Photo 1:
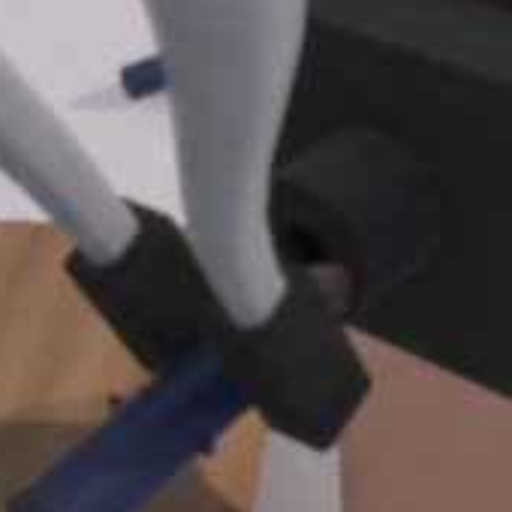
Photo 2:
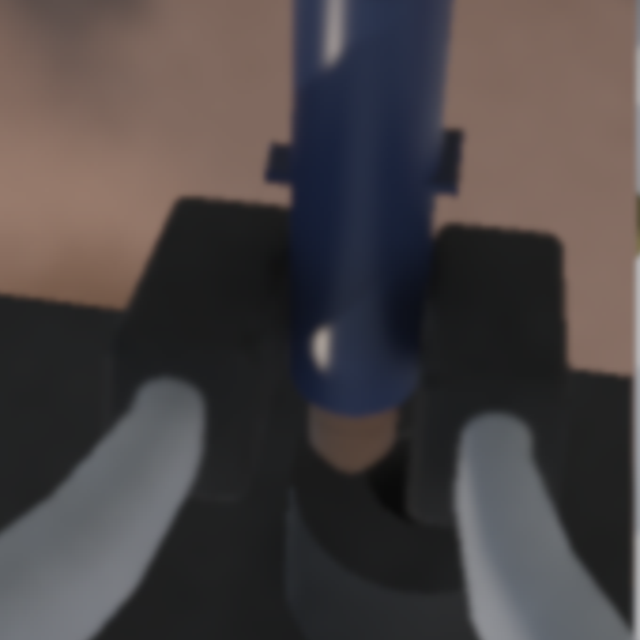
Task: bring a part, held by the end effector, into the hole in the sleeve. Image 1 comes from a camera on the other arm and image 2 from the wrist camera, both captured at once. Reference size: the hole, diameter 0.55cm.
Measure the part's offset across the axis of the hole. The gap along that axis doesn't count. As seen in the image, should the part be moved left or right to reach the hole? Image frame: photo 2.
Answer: Right
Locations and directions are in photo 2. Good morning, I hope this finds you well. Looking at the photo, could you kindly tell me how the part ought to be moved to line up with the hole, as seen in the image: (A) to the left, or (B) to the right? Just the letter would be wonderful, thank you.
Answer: B
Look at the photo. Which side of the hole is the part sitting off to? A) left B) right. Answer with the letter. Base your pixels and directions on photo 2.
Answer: A
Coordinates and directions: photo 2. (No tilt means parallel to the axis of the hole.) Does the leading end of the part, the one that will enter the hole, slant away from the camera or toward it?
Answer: toward
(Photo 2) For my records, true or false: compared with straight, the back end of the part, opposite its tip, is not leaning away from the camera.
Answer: False
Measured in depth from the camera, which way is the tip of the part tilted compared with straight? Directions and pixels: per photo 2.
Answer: Toward the camera
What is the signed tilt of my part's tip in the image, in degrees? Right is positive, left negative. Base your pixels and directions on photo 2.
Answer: 2.4°
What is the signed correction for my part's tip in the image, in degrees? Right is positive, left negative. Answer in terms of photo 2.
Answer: -2.4°
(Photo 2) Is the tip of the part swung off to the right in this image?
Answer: Yes.
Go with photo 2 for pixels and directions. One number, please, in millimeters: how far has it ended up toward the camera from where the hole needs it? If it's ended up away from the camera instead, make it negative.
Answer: -0.7 mm
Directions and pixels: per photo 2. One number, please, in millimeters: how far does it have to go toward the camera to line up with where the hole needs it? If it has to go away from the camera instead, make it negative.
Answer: +0.7 mm
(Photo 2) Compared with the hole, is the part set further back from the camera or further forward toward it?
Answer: Further back
